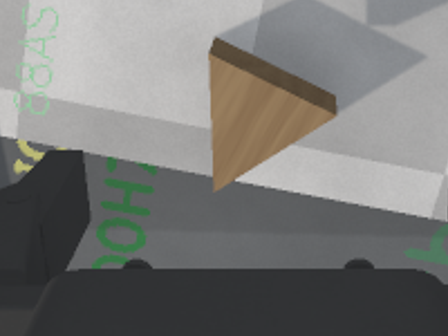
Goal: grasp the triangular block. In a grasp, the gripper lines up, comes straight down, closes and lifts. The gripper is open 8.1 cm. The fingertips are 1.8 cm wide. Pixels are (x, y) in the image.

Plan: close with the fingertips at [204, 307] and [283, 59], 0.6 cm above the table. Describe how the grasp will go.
It's held firmly, and lifts cleanly.
